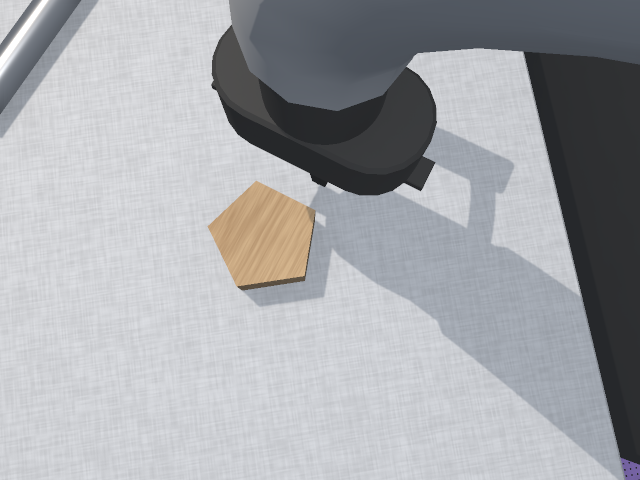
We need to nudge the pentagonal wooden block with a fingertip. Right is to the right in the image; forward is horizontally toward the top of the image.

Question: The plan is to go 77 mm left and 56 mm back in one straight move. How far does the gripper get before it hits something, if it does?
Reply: About 27 mm
